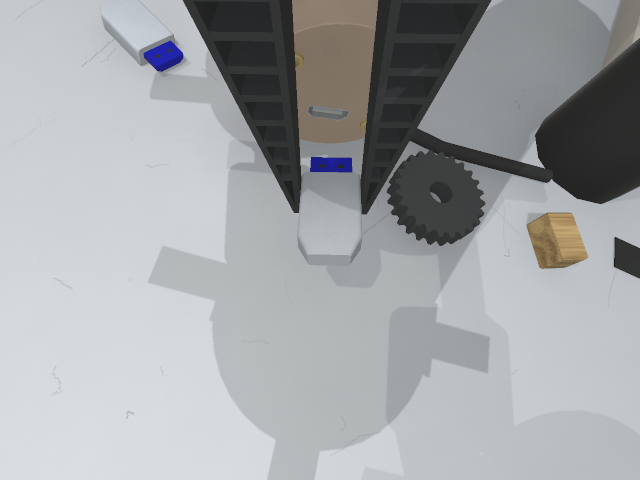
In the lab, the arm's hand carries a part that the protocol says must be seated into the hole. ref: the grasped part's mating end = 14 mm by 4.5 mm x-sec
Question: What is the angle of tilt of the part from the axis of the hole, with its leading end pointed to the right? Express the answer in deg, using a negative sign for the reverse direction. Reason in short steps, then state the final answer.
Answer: Leading end at (331, 161)
30 mm back along its center line: (329, 233)
If it were straight, that would be at (335, 242)
The difference has a component of 4.9 px to the left
At about 3.22 px/mm, that's 4.9 / 3.22 = 1.5 mm
Its tail end leans asin(1.5 / 30) = 3° that way, so its leading end points to the right
So: 3

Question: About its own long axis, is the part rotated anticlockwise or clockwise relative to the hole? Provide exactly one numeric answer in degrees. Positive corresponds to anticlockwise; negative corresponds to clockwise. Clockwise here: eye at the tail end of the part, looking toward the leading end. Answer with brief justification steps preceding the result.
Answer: Across its leading end, its midline runs from (311, 161) to (351, 161)
Matched to the hole, that would run from (311, 157) to (350, 165)
So it's rolled about 14° anticlockwise
So: 14

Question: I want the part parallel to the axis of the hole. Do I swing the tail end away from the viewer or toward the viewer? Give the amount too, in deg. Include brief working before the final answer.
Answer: If it were straight, the part would be seen about 57° from end-on
It's seen about 46° from end-on
Its tail end leans 57 - 46 = 11° toward the viewer, so its leading end points away from the viewer
So: Away, 11°

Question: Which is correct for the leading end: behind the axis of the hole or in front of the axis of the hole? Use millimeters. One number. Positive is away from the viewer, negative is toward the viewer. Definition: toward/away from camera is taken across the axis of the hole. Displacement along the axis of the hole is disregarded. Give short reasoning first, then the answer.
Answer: Leading end at (331, 161), hole at (327, 113)
Gap along the axis ≈ 21.2 mm
Pushed straight in, it lands at (329, 111)
Its miss has a component of 1.6 px toward the viewer
Scale that way ≈ 1.82 px/mm
Offset = 1.6 / 1.82 = 0.9 mm
So: -0.9

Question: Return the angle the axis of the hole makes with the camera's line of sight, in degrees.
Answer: 51°

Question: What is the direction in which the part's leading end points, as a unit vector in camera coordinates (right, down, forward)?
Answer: [0.03, -0.84, 0.54]

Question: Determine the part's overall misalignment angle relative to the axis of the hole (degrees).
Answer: 12°
